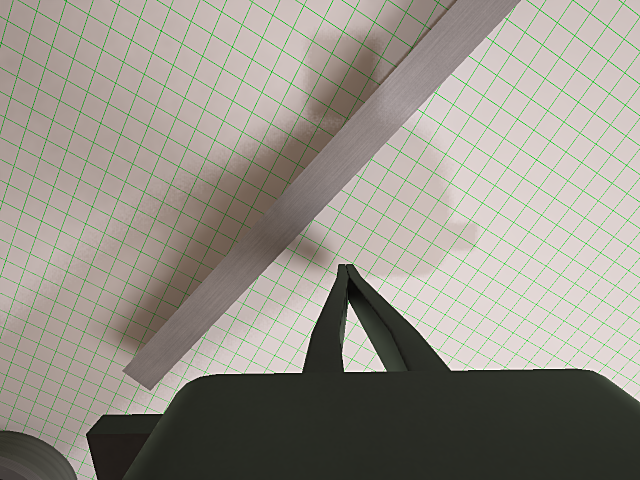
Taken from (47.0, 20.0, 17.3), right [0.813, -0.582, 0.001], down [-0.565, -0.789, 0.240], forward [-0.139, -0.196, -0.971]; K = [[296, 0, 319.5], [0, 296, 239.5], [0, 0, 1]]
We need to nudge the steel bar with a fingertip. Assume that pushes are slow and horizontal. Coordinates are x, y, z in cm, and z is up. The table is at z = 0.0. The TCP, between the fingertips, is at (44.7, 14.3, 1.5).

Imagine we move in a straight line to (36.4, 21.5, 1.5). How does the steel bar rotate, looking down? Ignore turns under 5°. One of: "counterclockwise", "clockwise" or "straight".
clockwise

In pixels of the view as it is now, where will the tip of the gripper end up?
(149, 257)

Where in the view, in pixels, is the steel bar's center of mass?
(294, 209)

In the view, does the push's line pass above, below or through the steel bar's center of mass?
Below it

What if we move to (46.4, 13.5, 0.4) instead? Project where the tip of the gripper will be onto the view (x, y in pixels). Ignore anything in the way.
(375, 263)

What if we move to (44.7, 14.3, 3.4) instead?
(348, 289)
